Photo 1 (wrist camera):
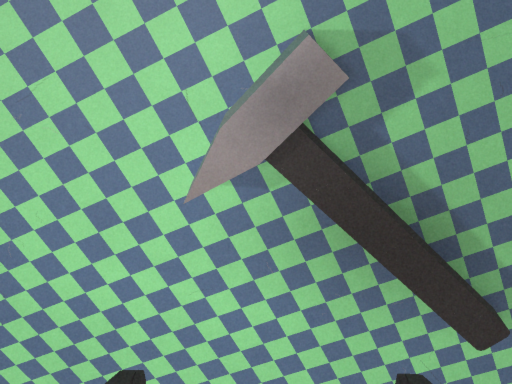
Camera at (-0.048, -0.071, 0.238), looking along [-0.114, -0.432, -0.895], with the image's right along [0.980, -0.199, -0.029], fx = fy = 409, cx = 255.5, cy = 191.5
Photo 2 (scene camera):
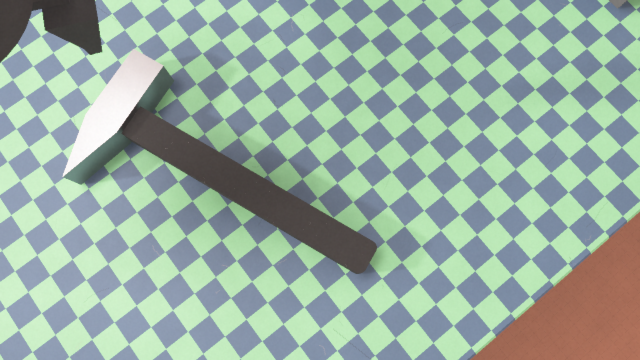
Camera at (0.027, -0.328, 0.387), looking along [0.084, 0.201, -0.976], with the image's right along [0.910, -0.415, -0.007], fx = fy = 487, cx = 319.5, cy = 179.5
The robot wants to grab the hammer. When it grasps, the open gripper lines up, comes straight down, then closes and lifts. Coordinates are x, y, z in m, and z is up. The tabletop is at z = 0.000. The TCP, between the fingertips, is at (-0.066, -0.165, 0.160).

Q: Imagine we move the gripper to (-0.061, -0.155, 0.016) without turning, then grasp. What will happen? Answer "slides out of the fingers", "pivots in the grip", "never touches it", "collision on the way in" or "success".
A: collision on the way in

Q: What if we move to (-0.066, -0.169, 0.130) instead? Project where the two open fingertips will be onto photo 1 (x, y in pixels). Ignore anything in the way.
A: (172, 311) and (372, 313)

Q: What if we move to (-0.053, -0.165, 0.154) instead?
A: (193, 352) and (436, 355)

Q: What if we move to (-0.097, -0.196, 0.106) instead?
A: (133, 328) and (291, 329)

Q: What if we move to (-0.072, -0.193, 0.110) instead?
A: (183, 321) and (350, 323)
